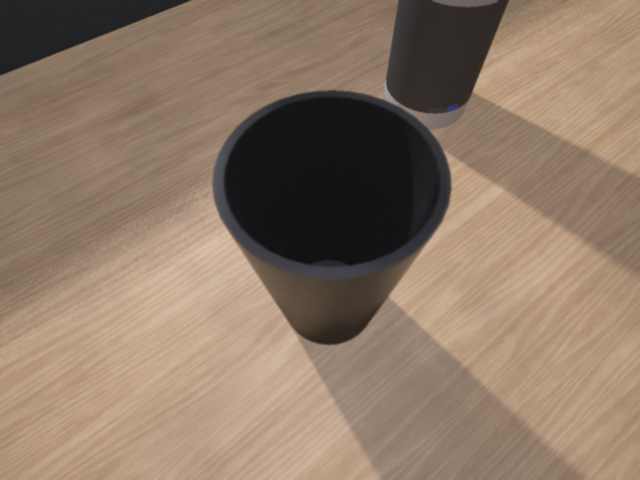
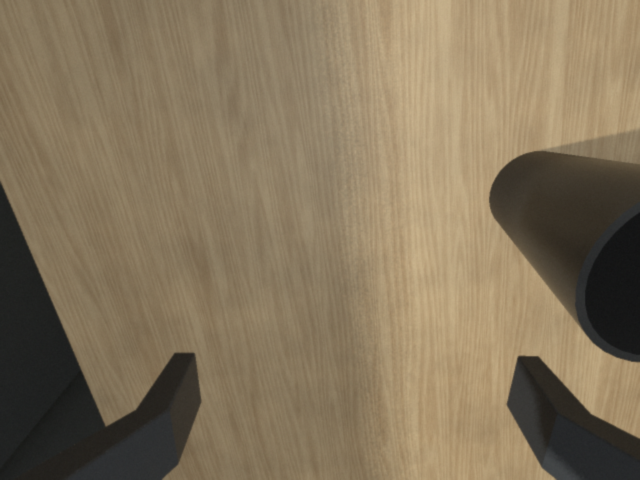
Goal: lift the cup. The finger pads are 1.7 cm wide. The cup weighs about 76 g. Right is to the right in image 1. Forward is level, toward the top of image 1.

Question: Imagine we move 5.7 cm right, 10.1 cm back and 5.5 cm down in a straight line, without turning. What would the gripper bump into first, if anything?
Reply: The cup
